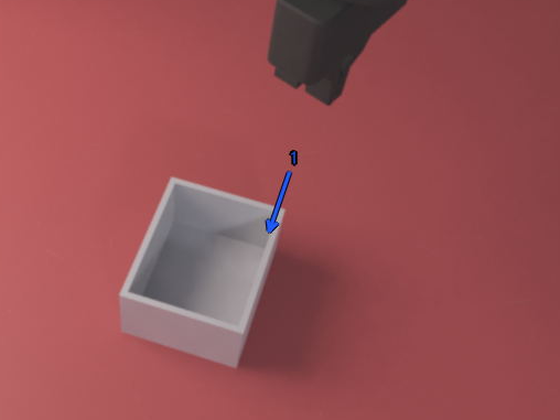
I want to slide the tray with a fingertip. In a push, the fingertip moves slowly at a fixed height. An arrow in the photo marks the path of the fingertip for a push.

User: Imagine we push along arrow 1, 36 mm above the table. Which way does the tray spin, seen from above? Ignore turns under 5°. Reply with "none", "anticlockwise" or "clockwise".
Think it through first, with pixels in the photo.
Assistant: The push goes from (289, 172) to (269, 230).
In the photo, it goes mostly down.
The center of mass is at (202, 274). Projected to the push's height, it's at (204, 261).
The push's line passes right of the center of mass.
Pushing down, right of the center of mass, turns it clockwise.
Answer: clockwise
